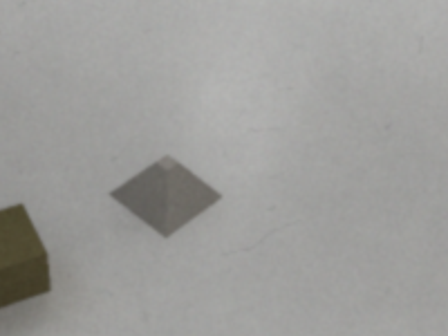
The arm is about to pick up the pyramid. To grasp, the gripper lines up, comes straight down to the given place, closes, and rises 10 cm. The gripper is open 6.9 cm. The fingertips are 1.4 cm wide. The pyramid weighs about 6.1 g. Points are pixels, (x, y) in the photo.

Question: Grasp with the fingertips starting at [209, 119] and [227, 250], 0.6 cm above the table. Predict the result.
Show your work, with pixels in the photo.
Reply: Way in: clear.
The fingers overlap it by 0.3 cm from their tips.
They meet a corner or a slope.
That's too steep for friction to hold.
Answer: It slips out as the fingers close.
